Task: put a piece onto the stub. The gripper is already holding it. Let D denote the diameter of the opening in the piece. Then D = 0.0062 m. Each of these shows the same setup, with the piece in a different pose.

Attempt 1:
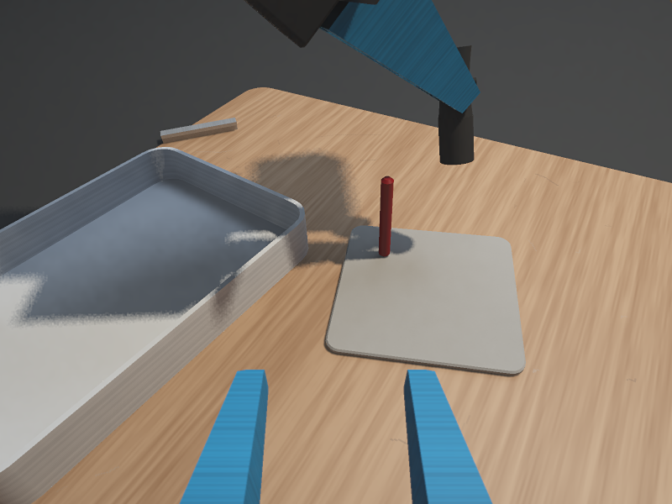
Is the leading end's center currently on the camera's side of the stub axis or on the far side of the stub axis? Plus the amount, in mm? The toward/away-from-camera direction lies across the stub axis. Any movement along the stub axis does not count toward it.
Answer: 13.5 mm to the far side
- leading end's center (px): (456, 161)
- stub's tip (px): (387, 178)
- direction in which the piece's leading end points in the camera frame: [0.12, 0.92, 0.37]

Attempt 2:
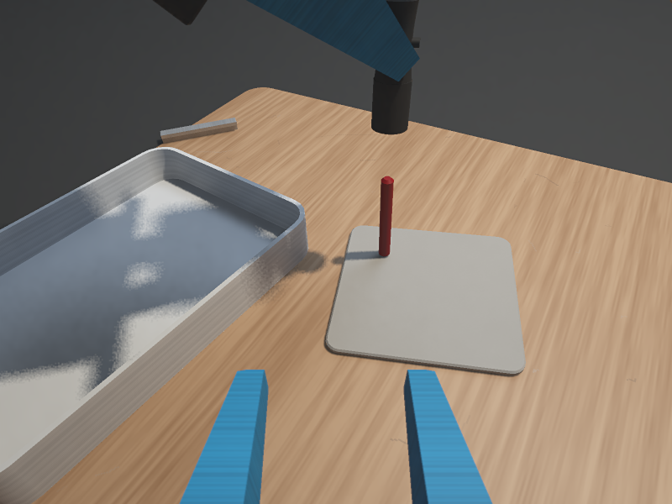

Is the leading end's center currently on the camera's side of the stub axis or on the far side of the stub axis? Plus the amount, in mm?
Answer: 0.0 mm
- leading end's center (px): (389, 127)
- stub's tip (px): (387, 178)
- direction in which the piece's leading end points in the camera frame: [0.00, 0.81, 0.58]
